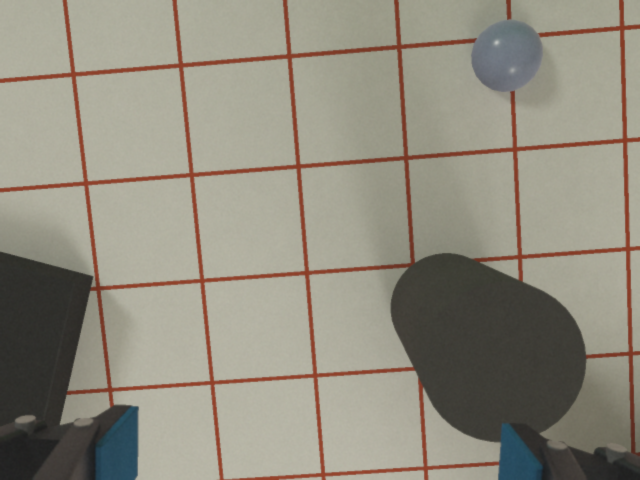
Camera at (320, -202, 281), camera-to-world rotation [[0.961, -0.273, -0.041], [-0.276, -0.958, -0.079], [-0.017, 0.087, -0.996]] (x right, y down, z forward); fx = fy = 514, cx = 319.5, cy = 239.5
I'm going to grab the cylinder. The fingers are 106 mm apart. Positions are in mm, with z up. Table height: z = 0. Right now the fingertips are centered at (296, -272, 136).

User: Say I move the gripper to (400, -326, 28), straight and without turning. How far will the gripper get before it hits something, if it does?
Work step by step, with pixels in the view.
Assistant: Path of the gripper's tip: (318, 449) to (549, 389)
Height above the table: 136 mm to 28 mm
After 129 mm, the body of the gripper hits the cylinder at (457, 429).
Answer: About 129 mm

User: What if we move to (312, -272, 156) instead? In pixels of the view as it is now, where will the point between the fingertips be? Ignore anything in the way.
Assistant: (377, 470)

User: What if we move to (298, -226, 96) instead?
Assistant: (291, 275)

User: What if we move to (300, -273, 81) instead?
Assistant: (329, 380)
